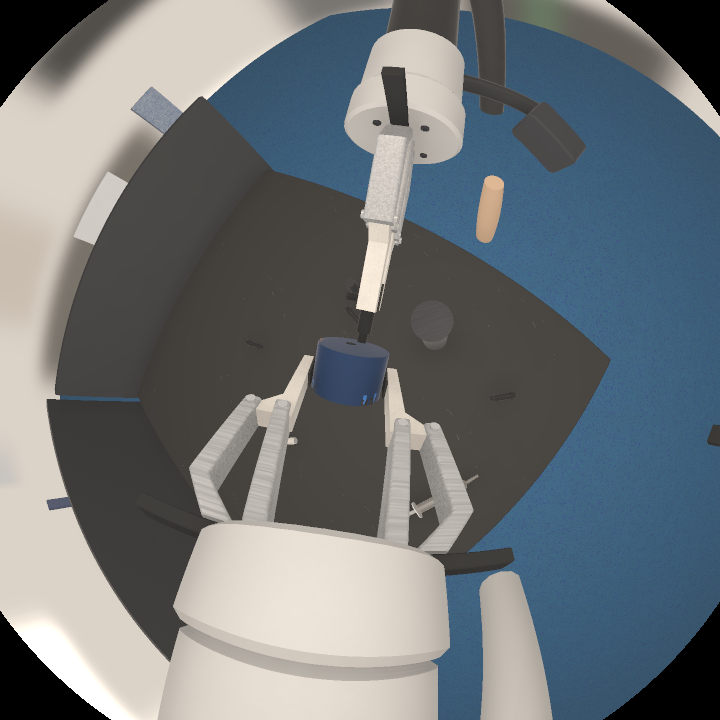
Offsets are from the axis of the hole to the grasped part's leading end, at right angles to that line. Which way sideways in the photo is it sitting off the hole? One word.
right
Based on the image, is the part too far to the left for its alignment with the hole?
No
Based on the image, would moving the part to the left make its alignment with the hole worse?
No
